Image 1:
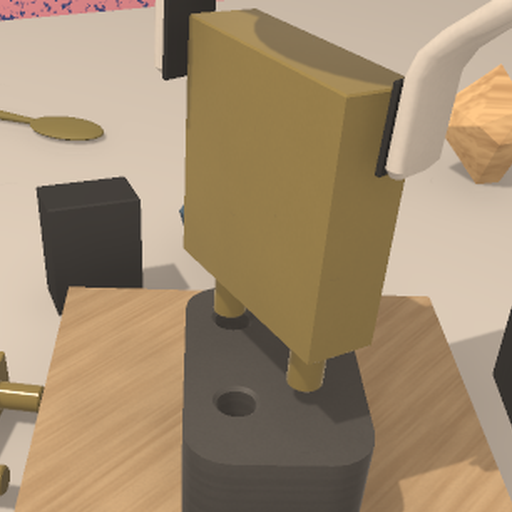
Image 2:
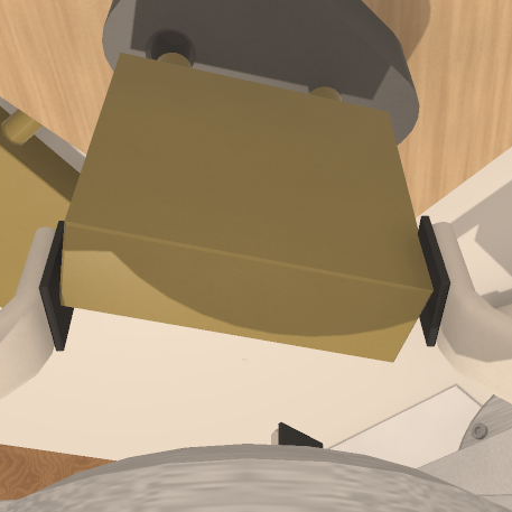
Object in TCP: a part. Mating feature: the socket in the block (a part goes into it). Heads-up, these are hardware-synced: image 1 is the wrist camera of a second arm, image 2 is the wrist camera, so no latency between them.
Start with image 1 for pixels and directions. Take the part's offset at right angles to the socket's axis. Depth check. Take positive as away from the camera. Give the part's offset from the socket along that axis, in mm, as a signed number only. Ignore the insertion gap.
+0.9
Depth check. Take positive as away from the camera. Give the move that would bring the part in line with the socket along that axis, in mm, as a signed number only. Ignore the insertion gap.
-0.9
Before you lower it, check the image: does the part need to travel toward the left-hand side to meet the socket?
Yes
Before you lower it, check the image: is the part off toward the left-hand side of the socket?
No
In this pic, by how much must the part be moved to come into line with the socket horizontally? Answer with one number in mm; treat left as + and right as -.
+7.4 mm
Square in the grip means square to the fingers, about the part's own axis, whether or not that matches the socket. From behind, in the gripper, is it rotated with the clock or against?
with
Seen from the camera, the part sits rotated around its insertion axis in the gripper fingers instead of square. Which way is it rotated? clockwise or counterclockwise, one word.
clockwise
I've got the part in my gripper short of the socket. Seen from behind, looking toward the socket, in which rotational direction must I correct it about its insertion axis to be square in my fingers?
Counter-clockwise
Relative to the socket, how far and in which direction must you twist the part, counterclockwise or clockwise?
Twist it 29° clockwise.
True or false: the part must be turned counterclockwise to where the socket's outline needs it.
False
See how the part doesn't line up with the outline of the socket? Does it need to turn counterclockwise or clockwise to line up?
clockwise
